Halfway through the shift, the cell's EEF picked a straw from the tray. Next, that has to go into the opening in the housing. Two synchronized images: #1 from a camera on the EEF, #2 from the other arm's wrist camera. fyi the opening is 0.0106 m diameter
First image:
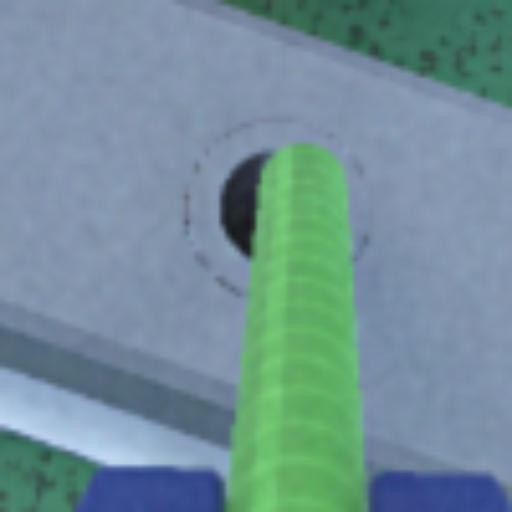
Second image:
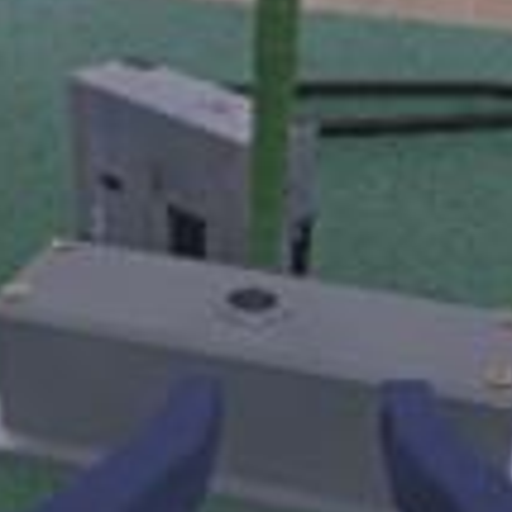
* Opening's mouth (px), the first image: (278, 207)
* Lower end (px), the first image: (303, 186)
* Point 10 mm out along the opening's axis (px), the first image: (279, 185)
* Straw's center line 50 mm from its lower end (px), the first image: (301, 297)
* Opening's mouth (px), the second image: (252, 300)
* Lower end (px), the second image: (264, 250)
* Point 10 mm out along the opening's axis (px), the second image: (253, 257)
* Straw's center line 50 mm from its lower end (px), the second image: (275, 54)
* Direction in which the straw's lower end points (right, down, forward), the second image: [-0.08, 0.61, 0.79]
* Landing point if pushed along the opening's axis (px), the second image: (261, 301)
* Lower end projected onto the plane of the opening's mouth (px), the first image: (300, 213)

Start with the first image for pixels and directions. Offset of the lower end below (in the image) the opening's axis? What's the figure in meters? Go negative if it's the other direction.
0.000

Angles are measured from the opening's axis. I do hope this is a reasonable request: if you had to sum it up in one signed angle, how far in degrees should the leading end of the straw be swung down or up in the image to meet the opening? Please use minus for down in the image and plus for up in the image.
-20.7°

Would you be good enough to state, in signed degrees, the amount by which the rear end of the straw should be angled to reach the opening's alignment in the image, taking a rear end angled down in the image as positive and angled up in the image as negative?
-20.7°

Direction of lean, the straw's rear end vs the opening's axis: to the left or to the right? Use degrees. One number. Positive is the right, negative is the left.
-1.2

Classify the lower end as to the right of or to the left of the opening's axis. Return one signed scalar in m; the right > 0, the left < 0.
0.002
